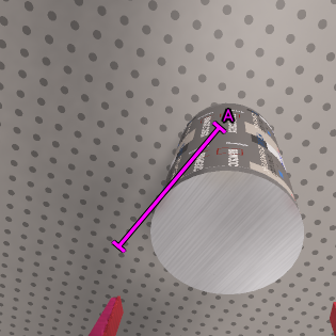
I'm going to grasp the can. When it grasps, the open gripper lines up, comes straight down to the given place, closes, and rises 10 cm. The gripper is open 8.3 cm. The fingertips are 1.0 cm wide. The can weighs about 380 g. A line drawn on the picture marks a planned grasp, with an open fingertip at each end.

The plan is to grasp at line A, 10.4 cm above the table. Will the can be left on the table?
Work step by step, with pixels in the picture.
Open fingertips: (118, 246) and (219, 127)
Way in: clear.
The fingers overlap it by 0.6 cm from their tips.
They meet a corner or a slope.
That's too steep for friction to hold.
Answer: Yes.
